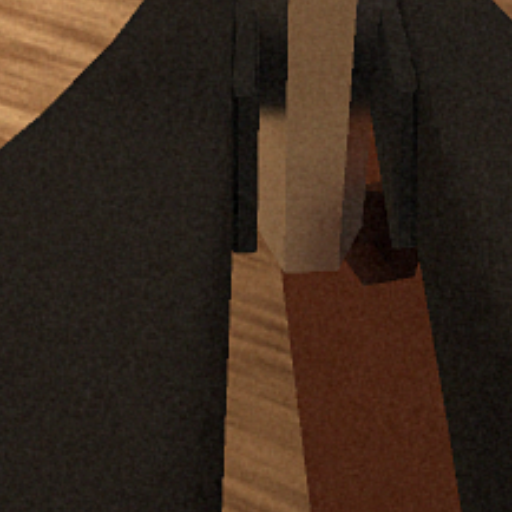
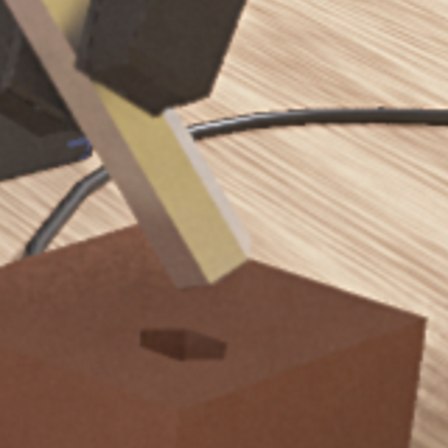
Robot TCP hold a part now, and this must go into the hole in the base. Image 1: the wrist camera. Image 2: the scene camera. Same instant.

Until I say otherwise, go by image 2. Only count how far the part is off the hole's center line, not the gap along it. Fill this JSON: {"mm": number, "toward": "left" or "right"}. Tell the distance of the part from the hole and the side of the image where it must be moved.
{"mm": 2.3, "toward": "left"}

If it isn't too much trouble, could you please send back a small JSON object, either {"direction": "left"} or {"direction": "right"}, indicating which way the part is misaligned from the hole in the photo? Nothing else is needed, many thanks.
{"direction": "right"}

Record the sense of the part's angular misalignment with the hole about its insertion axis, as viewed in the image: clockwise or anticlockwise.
clockwise

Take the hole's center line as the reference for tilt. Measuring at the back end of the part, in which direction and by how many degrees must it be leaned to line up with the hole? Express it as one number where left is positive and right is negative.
-35°

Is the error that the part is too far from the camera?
No
